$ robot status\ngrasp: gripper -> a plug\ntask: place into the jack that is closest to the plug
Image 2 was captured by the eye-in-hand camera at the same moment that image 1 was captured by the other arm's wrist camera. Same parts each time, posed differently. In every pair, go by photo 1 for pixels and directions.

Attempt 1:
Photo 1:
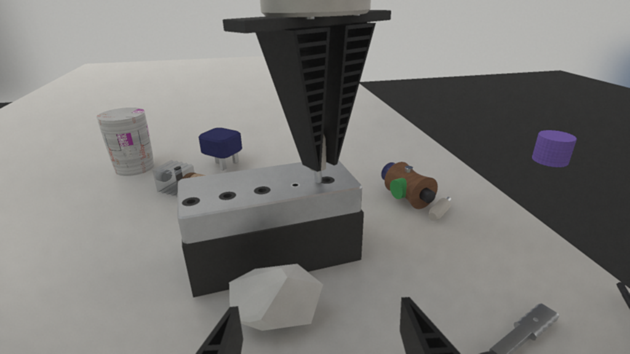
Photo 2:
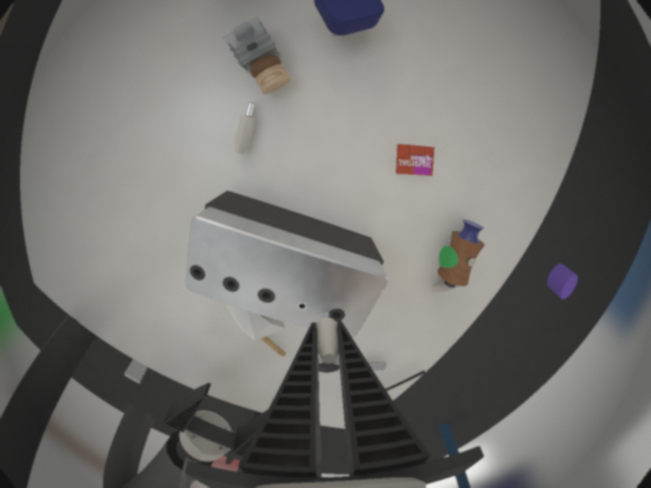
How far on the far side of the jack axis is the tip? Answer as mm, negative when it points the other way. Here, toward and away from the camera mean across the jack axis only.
-3.6
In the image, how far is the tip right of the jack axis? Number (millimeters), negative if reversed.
-6.0
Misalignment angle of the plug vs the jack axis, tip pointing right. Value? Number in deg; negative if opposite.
+2

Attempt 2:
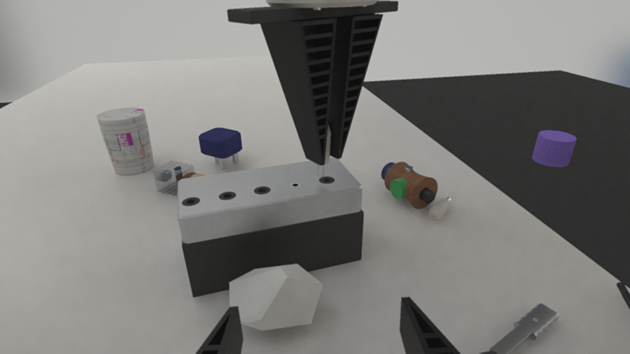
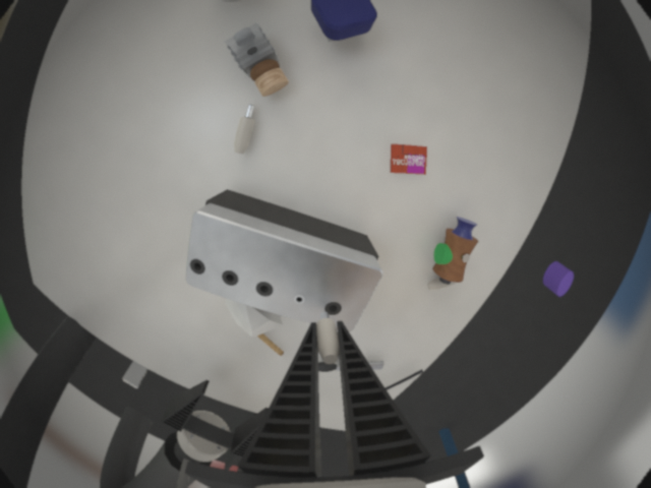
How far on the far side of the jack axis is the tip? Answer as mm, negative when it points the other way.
-4.0
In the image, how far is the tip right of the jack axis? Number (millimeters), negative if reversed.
-4.5
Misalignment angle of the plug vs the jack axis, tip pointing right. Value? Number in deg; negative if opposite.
-2
